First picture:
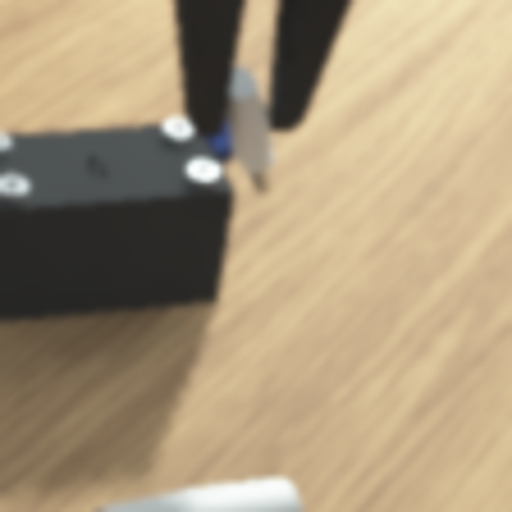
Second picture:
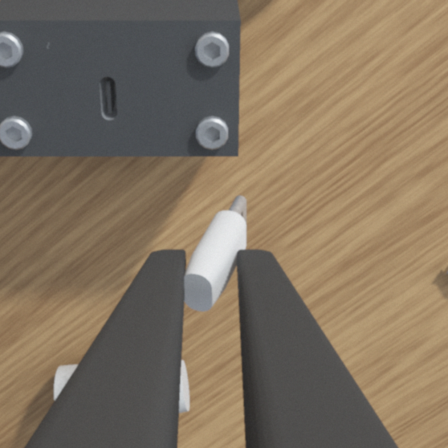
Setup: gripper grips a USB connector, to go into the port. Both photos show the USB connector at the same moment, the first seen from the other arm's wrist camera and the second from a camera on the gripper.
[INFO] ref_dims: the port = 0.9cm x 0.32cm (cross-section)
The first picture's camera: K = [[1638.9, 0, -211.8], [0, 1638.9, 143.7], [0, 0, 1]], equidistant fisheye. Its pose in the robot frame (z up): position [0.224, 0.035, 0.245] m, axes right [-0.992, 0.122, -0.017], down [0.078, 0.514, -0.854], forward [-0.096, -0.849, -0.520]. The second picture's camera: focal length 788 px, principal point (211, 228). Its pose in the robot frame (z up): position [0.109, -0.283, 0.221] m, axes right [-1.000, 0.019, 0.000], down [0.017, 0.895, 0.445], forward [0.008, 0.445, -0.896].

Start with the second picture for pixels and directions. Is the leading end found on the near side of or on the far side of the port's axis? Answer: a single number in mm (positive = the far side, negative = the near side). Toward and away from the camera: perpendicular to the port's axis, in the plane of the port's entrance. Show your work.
The second picture: leading end at (241, 212), port at (108, 98)
The first picture: leading end at (258, 180), port at (96, 167)
Let g be the gap along the axis, d the offset away from the second picture's camera, and s the offset to the right in the second picture
s ≈ 29.2 mm
In the second picture it looks 10.9 mm out along the axis: 0.32 g + 0.91 d - 0.27 s = 10.9
In the first picture it looks 0.5 mm out along the axis: 0.85 g - 0.52 d + 0.1 s = 0.5
Solving: g = 8.0 mm, d = 17.8 mm
Answer: +17.8
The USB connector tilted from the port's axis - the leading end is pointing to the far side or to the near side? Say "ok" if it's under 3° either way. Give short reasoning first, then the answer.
If it were straight, the USB connector would be seen about 25° from end-on
It's seen about 38° from end-on
Its back end leans 38 - 25 = 13° to the far side, so its leading end points to the near side
Answer: Near side
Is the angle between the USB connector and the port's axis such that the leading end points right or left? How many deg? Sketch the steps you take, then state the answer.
Leading end at (241, 212)
20 mm back along its center line: (209, 270)
If it were straight, that would be at (244, 259)
The difference has a component of 32.5 px left
At about 5.45 px/mm, that's 32.5 / 5.45 = 6.0 mm
Its back end leans asin(6.0 / 20) = 17° that way, so its leading end points right
Answer: Right, 17°
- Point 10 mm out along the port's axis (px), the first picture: (100, 125)
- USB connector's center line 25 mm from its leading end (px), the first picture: (241, 88)
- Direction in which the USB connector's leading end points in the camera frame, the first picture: [0.32, 0.69, 0.64]
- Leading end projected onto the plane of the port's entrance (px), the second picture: (239, 195)
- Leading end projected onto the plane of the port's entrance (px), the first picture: (252, 215)
